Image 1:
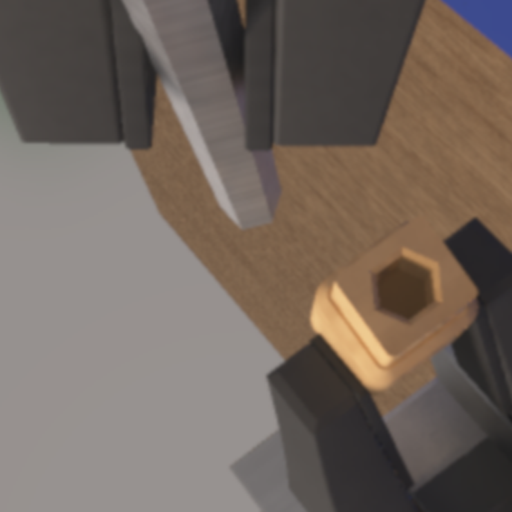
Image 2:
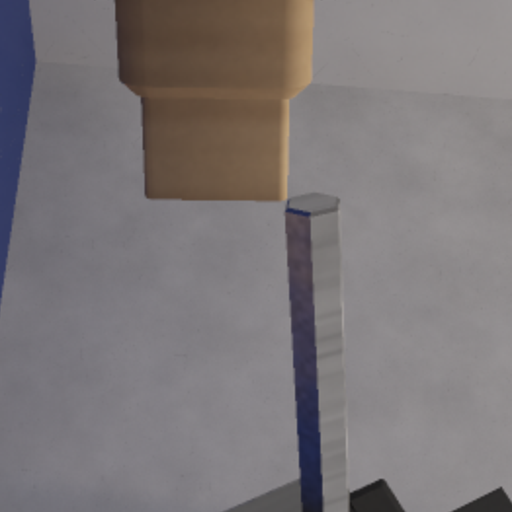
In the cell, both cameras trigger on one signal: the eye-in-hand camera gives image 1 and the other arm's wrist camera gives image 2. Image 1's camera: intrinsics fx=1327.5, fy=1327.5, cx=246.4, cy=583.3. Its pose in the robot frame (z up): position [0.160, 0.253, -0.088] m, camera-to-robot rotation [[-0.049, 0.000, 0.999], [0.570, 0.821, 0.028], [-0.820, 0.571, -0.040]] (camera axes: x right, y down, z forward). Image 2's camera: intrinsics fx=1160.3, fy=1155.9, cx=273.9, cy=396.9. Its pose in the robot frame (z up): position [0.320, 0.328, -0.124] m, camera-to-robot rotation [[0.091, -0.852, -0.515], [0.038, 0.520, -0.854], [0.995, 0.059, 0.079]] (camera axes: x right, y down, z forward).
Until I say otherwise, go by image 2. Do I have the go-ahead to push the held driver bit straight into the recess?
No. Tilt the held driver bit's rear end 4 degrees left, pivoting on its leading end. Twist it 23 degrees counterclockwise, as seen from its rear end. Shift the held driver bit 8.0 mm left and 14.2 mm toward the camera. Then push it straight in.
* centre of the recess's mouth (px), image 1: (406, 286)
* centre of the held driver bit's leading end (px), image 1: (251, 199)
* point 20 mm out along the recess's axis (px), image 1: (433, 242)
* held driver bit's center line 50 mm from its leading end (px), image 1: (186, 12)
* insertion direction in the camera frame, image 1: [0.01, -0.04, 1.00]
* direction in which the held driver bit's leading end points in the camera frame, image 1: [0.07, -0.09, 0.99]
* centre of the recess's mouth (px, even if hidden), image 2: (217, 177)
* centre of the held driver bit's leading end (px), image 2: (312, 202)
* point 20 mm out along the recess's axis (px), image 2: (219, 395)
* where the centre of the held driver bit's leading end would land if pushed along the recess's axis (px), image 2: (315, 122)
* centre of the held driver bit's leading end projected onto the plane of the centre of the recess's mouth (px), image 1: (252, 219)

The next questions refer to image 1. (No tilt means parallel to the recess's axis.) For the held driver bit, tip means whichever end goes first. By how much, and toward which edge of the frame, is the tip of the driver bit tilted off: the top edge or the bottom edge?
3° toward the top edge

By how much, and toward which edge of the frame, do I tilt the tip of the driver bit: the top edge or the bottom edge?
3° toward the bottom edge
